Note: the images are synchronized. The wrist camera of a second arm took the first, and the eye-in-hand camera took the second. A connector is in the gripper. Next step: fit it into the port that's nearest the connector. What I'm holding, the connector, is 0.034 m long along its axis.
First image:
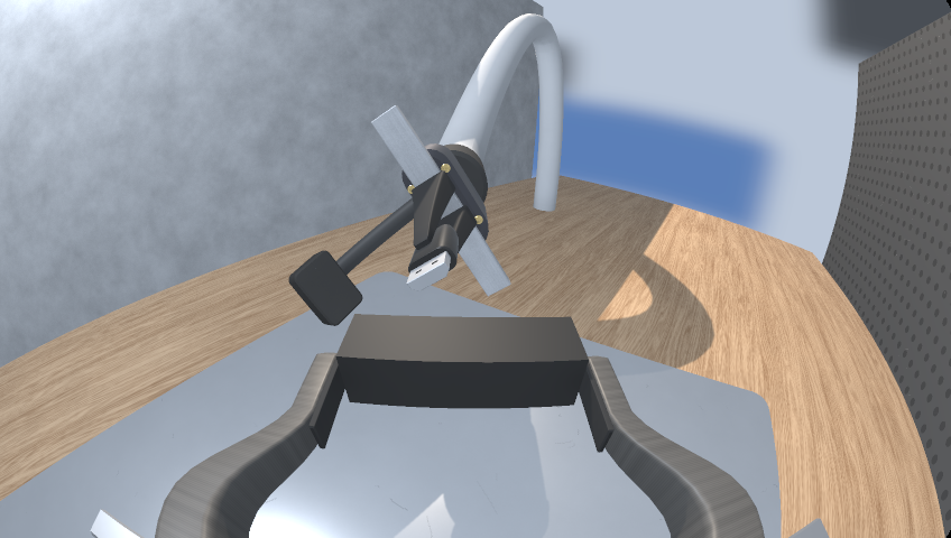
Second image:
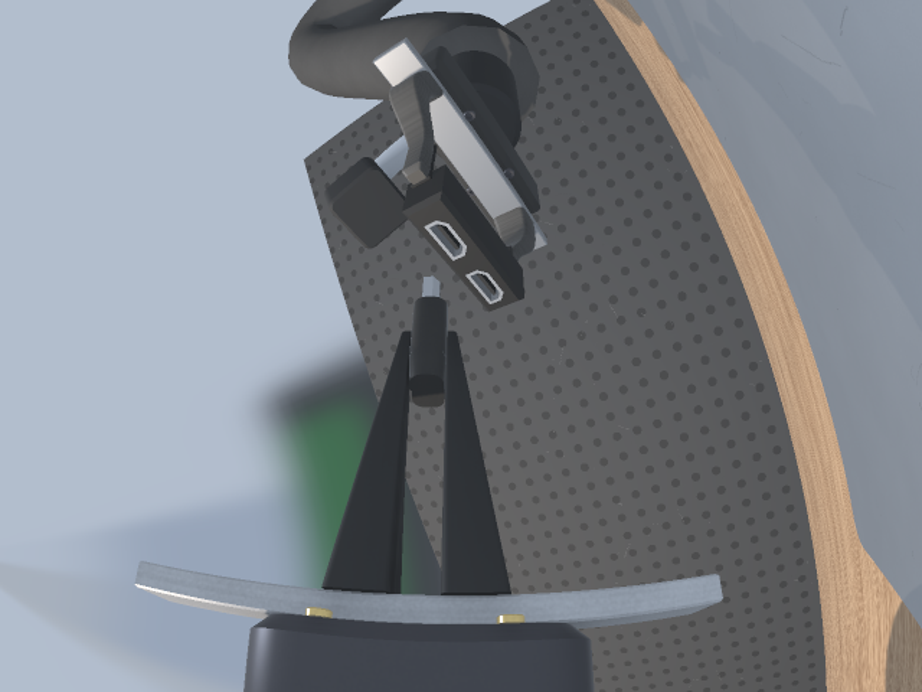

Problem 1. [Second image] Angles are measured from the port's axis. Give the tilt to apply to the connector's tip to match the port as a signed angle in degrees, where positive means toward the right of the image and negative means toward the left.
+2°
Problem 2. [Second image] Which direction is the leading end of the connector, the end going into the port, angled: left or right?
left
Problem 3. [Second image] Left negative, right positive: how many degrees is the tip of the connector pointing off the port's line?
-2°
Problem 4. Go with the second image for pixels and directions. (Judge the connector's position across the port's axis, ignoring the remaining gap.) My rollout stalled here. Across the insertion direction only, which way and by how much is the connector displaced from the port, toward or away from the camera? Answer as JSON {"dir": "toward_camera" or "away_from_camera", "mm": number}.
{"dir": "away_from_camera", "mm": 3.0}
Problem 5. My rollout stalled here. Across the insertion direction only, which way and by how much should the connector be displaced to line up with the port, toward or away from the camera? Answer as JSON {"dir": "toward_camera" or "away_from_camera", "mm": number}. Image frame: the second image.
{"dir": "toward_camera", "mm": 3.0}
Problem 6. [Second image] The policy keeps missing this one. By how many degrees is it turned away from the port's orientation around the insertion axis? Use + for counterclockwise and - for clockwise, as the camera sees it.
-32°
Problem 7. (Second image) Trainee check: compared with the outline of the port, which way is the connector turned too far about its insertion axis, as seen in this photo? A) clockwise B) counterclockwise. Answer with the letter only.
A
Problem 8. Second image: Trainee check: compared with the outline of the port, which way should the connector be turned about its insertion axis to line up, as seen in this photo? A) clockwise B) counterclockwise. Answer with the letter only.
B
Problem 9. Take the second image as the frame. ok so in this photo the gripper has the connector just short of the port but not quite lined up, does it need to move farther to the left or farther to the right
farther to the right
